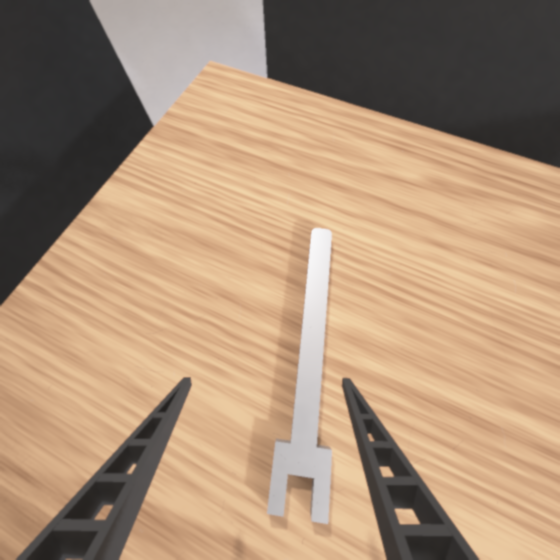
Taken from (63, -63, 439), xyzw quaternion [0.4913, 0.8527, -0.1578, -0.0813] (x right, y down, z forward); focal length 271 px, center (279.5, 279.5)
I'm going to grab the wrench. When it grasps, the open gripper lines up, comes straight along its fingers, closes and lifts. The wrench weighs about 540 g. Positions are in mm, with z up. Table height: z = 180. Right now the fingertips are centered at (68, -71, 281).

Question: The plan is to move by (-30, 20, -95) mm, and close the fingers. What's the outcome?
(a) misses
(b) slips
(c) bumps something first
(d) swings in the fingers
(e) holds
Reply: e

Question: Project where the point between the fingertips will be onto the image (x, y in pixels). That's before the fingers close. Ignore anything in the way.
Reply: (309, 362)

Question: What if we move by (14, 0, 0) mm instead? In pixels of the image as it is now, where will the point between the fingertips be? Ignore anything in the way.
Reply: (252, 406)

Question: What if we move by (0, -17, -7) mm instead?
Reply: (241, 365)
